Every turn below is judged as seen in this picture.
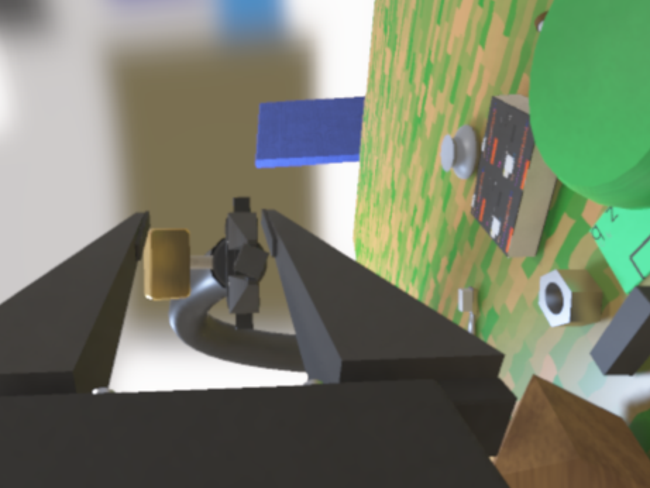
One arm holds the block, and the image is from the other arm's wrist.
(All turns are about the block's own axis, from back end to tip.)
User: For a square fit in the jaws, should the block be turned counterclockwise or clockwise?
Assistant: Counterclockwise
